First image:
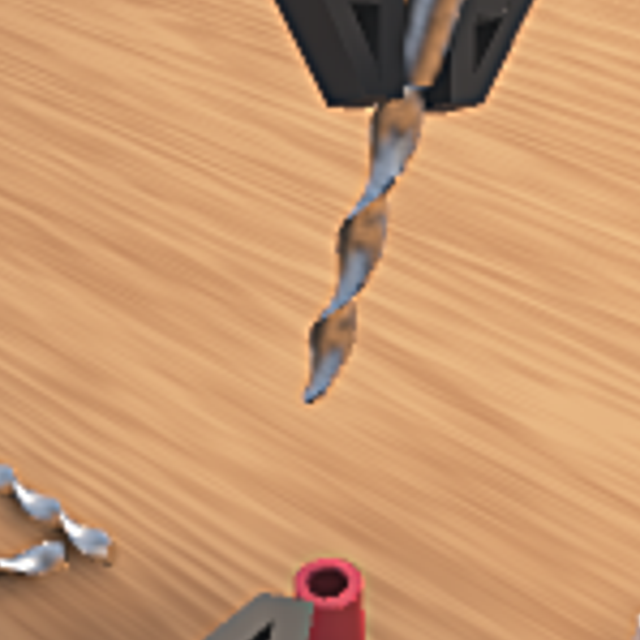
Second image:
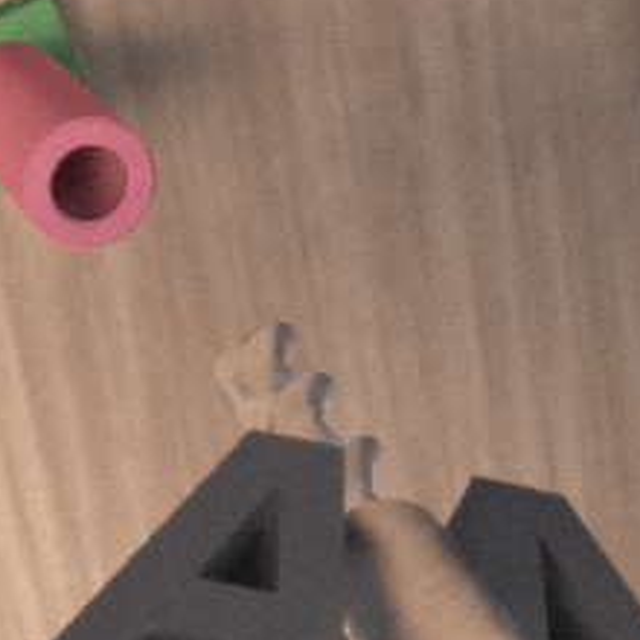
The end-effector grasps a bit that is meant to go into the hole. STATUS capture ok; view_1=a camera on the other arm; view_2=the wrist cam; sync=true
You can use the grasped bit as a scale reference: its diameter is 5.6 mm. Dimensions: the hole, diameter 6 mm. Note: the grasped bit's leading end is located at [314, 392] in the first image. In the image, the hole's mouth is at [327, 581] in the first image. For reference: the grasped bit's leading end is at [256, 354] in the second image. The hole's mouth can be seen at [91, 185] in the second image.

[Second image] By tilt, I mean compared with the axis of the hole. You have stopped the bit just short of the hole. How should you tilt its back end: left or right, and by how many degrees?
Right, 13°
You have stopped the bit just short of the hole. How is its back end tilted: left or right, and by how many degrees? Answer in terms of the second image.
Left, 13°
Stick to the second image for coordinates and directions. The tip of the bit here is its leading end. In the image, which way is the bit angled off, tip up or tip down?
Tip down
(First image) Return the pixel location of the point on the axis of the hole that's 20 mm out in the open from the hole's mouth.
[320, 483]
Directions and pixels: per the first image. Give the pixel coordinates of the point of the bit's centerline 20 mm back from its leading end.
[354, 259]
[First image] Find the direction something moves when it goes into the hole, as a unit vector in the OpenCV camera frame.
[0.01, 0.66, 0.75]
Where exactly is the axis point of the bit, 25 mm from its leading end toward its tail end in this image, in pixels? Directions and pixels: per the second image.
[320, 457]
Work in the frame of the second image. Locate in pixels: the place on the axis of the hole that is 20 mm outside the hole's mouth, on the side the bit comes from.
[175, 270]
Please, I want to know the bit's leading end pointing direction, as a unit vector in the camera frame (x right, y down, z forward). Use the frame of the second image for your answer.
[-0.06, -0.20, 0.98]
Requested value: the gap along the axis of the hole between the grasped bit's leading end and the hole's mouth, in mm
36
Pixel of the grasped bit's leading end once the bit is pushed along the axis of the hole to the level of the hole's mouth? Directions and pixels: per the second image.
[90, 185]
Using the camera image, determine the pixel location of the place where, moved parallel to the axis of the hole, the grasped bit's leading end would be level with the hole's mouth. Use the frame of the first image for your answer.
[328, 581]
